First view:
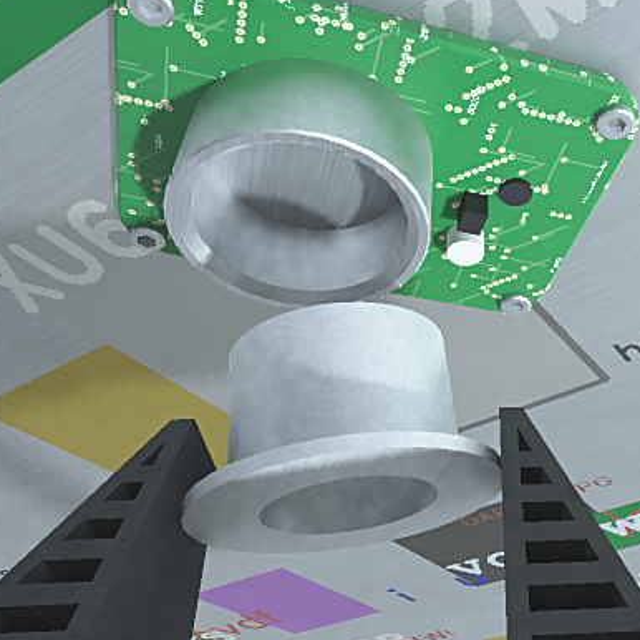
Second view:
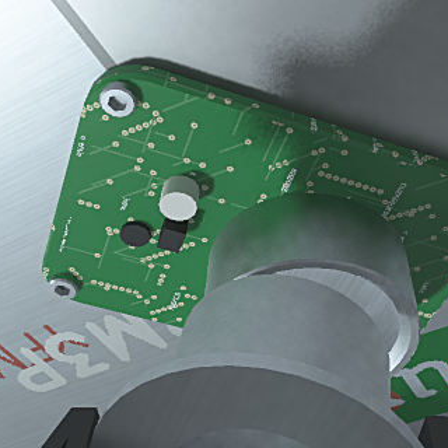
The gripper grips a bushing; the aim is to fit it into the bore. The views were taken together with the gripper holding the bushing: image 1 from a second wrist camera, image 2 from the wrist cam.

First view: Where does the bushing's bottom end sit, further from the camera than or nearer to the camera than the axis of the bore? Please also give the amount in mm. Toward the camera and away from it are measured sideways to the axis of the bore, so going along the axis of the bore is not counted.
further, 11 mm
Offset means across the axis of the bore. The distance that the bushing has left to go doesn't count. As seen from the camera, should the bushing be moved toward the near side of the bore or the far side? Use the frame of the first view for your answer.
near
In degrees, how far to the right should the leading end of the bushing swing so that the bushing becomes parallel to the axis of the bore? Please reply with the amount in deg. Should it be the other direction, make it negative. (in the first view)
+10
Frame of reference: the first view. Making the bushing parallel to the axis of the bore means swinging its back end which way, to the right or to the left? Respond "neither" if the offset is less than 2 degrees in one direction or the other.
left
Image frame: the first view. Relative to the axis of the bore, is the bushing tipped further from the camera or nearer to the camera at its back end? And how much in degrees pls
further, 7 degrees
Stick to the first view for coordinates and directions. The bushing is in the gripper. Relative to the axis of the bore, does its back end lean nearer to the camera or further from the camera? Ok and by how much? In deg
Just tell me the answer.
further, 7 degrees
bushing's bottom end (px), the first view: [339, 355]
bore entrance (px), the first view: [300, 231]
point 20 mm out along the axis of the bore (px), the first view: [280, 338]
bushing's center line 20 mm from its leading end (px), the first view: [349, 483]
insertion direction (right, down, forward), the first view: [-0.04, -0.74, 0.67]
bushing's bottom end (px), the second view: [283, 359]
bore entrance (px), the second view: [310, 338]
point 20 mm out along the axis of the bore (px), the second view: [314, 444]
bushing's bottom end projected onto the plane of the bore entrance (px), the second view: [283, 288]
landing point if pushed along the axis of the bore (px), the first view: [347, 284]
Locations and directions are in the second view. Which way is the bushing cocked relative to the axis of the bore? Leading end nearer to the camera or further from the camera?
further
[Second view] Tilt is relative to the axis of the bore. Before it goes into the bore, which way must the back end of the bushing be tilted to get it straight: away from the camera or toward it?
The back end must be tilted 10° away from the camera.
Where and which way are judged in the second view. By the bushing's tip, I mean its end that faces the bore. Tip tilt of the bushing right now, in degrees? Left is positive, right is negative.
-8°
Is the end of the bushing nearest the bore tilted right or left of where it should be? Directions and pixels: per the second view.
right
